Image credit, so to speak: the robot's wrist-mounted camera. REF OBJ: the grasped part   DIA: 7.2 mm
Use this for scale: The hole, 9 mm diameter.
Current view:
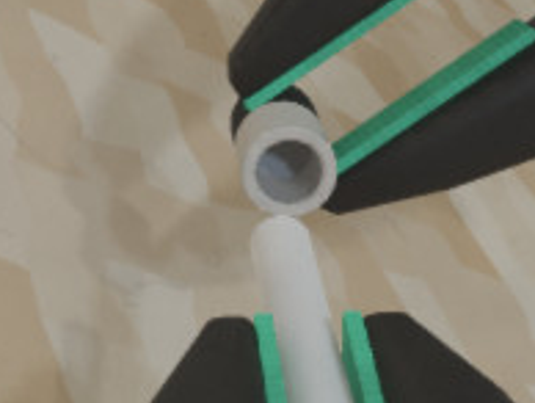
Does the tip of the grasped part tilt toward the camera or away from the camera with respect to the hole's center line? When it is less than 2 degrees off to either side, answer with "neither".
Toward

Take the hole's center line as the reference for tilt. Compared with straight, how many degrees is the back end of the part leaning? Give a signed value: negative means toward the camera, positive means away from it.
+4°
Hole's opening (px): x=289, y=173
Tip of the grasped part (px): x=280, y=243
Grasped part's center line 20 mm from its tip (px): x=297, y=320
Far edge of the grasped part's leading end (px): x=287, y=269
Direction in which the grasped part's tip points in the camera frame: [-0.03, -0.36, 0.93]
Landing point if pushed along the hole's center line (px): x=262, y=173
